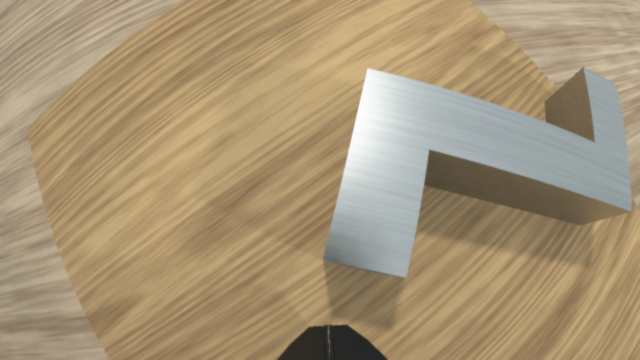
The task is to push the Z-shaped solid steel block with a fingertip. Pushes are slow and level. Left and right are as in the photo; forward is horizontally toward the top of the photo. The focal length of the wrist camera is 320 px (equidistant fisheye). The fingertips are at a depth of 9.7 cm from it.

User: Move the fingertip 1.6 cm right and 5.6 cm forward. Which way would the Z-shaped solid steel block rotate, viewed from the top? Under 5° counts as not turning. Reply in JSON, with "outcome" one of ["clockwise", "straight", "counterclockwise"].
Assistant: {"outcome": "clockwise"}
